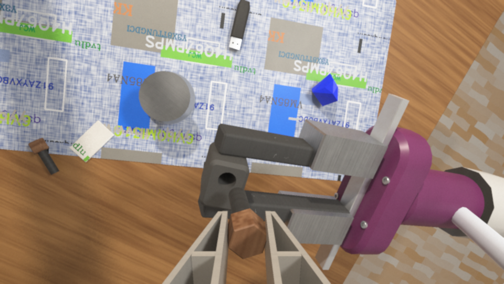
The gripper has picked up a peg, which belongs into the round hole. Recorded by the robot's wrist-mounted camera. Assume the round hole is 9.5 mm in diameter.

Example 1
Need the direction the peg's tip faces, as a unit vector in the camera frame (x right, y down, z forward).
[-0.14, -0.31, 0.94]
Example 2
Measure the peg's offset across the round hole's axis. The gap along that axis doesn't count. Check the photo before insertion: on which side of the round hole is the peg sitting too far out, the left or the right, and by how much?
The right, 4 mm
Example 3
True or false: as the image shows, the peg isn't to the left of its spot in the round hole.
True
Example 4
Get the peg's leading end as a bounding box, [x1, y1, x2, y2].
[228, 187, 245, 202]
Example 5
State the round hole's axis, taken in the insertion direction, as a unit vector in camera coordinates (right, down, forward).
[-0.11, -0.37, 0.92]
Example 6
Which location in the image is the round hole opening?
(227, 180)
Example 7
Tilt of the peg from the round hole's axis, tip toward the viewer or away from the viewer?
away
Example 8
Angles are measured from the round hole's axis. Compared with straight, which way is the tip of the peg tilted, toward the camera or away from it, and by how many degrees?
Away from the camera, 3.4°
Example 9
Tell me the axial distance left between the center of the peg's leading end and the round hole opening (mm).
11 mm
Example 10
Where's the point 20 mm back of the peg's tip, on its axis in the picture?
(242, 217)
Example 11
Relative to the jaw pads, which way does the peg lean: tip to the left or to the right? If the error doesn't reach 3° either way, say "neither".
left
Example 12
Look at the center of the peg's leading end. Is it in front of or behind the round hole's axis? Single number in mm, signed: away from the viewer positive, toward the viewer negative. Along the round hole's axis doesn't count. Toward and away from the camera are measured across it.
+3
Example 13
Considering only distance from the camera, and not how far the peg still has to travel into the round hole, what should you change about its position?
Move it closer to the camera
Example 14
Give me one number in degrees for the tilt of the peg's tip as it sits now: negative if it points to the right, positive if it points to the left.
+2.5°
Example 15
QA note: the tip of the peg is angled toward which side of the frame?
Left
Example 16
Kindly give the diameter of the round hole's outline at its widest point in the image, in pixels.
18 px
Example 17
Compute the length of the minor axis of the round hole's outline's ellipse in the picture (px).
16 px
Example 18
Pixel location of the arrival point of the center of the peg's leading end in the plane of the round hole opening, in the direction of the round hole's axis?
(235, 183)
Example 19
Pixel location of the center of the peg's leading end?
(237, 194)
